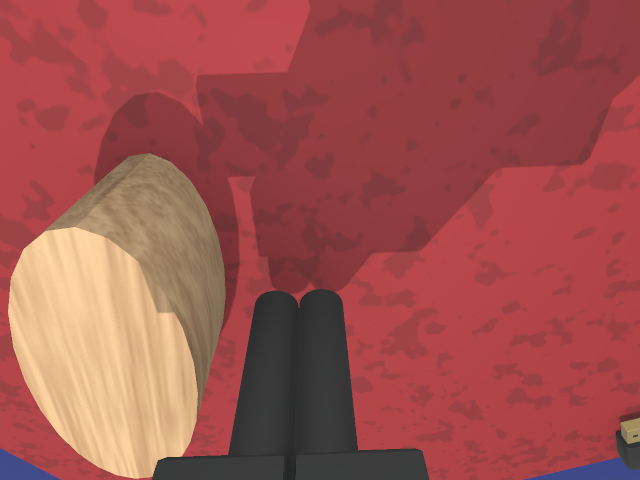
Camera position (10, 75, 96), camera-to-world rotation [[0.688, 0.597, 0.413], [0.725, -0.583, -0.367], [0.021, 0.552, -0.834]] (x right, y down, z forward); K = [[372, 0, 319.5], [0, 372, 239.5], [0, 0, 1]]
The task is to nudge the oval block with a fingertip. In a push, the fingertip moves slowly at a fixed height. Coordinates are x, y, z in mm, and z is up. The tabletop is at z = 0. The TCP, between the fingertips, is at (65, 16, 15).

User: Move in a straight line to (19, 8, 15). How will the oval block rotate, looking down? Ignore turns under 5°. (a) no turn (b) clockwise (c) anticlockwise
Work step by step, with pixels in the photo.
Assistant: The push goes from (299, 315) to (149, 240).
In the photo, it goes mostly left.
The center of mass is at (141, 331). Projected to the push's height, it's at (146, 322).
The push's line passes above the center of mass.
Pushing left, above the center of mass, turns it counterclockwise.
Answer: c
